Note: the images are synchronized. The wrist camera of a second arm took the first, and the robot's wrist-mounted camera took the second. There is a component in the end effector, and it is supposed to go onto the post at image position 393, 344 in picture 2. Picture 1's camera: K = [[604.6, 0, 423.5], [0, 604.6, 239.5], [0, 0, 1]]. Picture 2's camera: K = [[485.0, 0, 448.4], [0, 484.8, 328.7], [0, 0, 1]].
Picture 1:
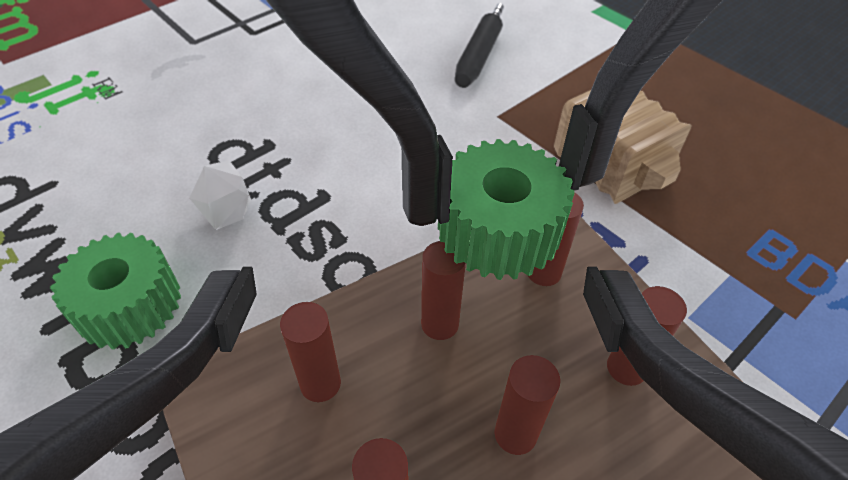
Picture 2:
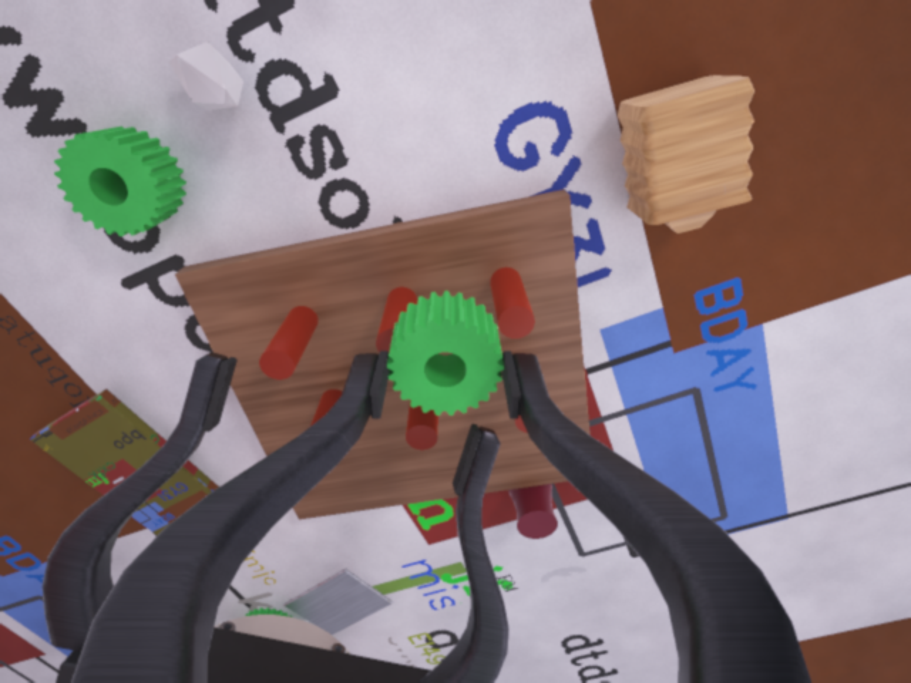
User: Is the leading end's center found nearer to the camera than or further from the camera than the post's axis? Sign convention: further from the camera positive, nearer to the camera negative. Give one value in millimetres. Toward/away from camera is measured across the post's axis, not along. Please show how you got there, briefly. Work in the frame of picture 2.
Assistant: Picture 2: leading end at [445, 338], post at [393, 344]
Picture 1: leading end at [498, 229], post at [444, 257]
Let g be the gap along the axis, d the offset away from picture 2's camera, and s the offset to the right in picture 2
s ≈ 13.4 mm
In picture 2 it looks -4.0 mm out along the axis: 0.51 g + 0.85 d - 0.09 s = -4.0
In picture 1 it looks 7.1 mm out along the axis: 0.61 g - 0.76 d + 0.22 s = 7.1
Solving: g = 1.6 mm, d = -4.2 mm
Final answer: -4.2
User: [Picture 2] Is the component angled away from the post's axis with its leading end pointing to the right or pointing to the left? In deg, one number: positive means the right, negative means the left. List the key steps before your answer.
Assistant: Leading end at [445, 338]
10 mm back along its center line: [445, 359]
If it were straight, that would be at [445, 359]
The difference has a component of 0.1 px to the right
At about 4.13 px/mm, that's 0.1 / 4.13 = 0.0 mm
Its back end leans asin(0.0 / 10) = 0° that way
Final answer: 0
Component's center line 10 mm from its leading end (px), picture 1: [504, 199]
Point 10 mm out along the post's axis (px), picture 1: [446, 227]
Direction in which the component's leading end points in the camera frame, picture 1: [-0.02, 0.62, 0.79]
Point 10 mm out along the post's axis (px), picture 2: [389, 364]
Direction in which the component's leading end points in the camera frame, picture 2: [0.00, -0.50, 0.87]
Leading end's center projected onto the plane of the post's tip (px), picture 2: [445, 335]
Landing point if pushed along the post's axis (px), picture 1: [498, 233]
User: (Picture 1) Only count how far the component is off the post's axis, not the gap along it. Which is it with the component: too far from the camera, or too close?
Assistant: Too far from the camera, 8.6 mm.
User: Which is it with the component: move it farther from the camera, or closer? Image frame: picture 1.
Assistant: Move it closer to the camera, 8.6 mm.
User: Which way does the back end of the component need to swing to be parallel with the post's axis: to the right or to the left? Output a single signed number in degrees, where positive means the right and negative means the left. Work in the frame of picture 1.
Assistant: -1
